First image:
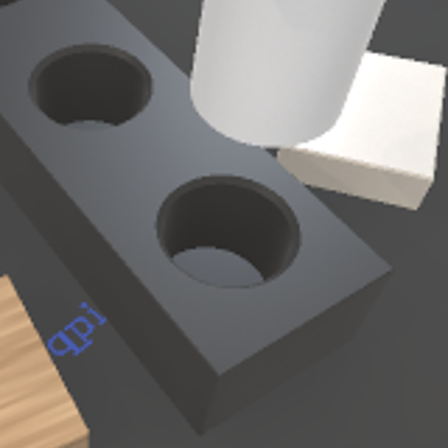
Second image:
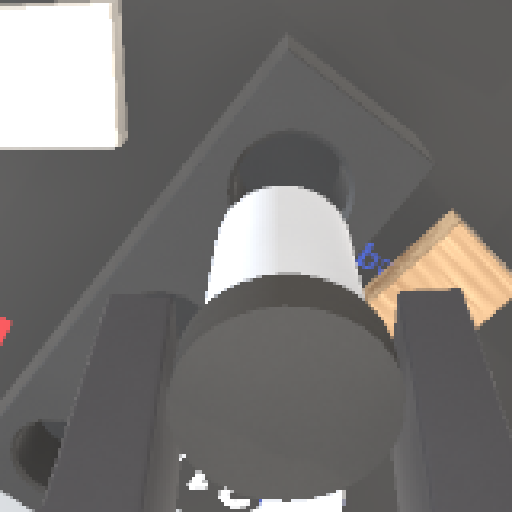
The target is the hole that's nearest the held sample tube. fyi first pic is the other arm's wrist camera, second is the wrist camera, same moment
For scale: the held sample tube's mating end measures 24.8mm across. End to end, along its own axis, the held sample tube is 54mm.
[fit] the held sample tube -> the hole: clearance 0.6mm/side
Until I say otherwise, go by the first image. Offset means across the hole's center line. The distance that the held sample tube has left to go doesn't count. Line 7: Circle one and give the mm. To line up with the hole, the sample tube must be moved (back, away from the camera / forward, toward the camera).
Forward, toward the camera, 2.2 mm
